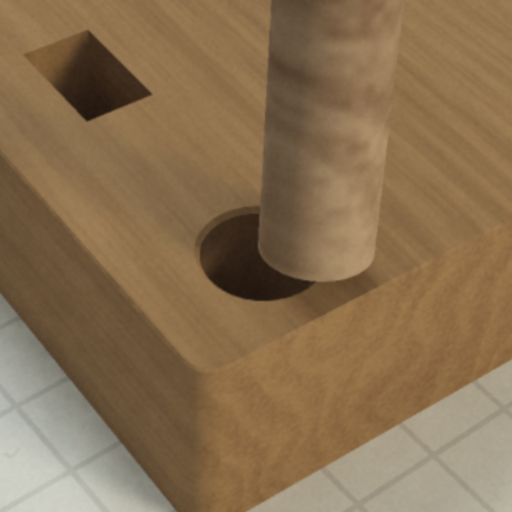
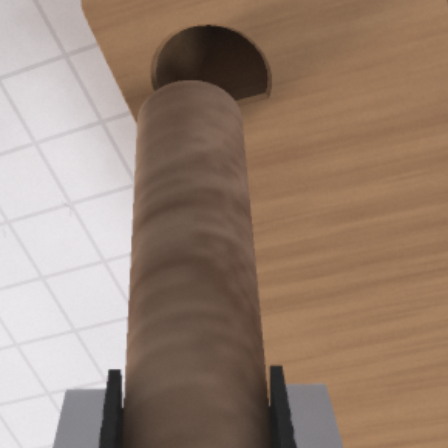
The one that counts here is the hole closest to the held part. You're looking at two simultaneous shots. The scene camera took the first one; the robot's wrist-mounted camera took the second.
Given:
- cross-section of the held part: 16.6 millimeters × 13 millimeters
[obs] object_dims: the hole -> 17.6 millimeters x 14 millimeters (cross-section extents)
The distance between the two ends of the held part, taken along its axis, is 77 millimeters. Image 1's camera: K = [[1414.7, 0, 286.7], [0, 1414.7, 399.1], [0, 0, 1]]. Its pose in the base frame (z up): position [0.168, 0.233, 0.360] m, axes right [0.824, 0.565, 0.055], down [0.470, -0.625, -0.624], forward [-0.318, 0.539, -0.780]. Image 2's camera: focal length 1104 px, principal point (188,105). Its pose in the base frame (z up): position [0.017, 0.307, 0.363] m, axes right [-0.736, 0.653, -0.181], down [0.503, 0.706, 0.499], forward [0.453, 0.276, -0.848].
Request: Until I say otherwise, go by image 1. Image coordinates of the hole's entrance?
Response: (260,252)

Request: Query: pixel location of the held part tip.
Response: (316,247)

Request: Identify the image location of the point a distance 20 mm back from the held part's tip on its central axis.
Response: (327,121)

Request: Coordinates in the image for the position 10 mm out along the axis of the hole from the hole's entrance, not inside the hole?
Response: (263,201)

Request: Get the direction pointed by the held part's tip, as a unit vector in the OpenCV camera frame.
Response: [-0.06, 0.77, 0.64]

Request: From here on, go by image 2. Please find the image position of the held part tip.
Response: (189,124)

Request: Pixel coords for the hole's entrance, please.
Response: (210,78)

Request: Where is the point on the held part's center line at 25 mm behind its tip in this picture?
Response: (192,227)

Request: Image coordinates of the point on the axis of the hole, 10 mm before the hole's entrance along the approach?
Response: (199,110)

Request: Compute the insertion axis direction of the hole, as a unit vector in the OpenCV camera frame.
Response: [0.18, -0.50, 0.85]

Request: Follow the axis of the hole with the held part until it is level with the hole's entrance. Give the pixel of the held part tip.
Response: (192,117)

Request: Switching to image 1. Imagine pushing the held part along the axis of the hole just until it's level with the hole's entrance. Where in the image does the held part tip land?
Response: (315,259)

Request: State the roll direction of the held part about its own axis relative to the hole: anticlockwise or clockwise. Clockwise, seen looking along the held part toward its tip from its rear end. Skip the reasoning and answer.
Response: anticlockwise

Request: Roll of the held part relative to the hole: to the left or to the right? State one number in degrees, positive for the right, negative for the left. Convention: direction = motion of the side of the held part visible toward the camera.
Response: 9

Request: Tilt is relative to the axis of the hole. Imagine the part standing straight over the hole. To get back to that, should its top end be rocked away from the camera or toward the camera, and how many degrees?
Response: Toward the camera, 11 degrees.
